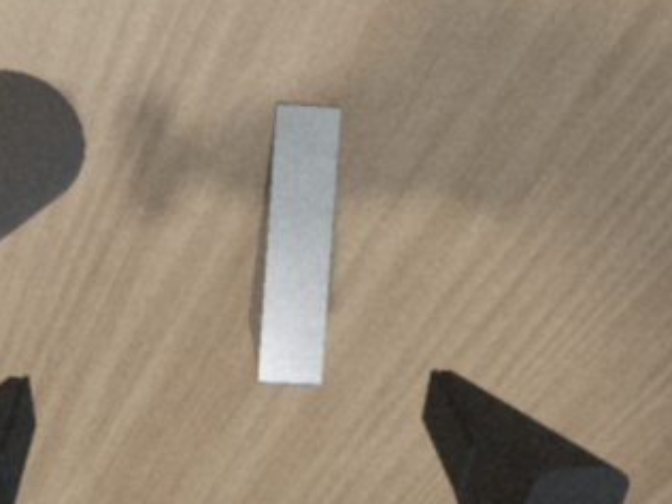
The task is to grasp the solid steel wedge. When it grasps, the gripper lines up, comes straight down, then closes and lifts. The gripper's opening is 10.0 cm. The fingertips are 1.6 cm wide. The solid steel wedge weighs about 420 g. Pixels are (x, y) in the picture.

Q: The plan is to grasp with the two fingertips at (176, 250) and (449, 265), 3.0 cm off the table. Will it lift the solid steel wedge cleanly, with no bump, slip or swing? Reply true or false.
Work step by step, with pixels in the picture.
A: Way in: clear.
Between the pads: nothing. They close 0.3 cm short of it.
Answer: false
